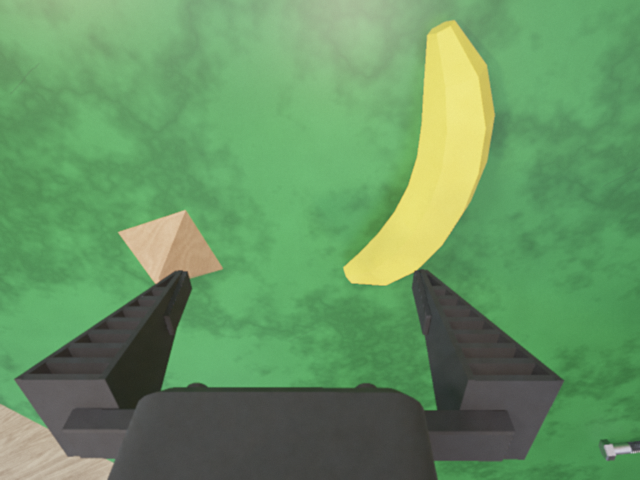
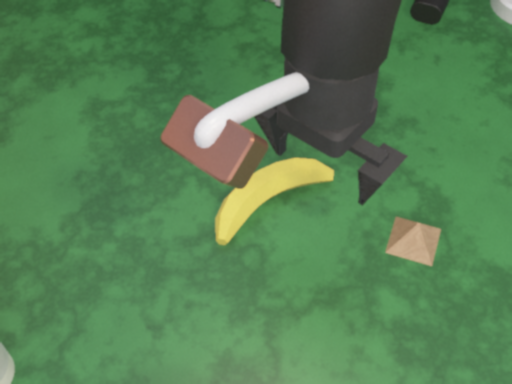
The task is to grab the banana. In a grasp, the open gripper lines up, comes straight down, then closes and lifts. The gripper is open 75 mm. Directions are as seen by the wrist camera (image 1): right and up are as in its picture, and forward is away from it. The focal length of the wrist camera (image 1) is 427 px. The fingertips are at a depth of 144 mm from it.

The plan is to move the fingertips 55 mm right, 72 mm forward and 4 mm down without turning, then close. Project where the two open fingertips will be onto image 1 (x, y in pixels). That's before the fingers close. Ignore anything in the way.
[342, 274] and [491, 273]

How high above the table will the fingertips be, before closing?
12 mm

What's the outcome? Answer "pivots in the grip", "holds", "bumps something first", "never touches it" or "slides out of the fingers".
slides out of the fingers
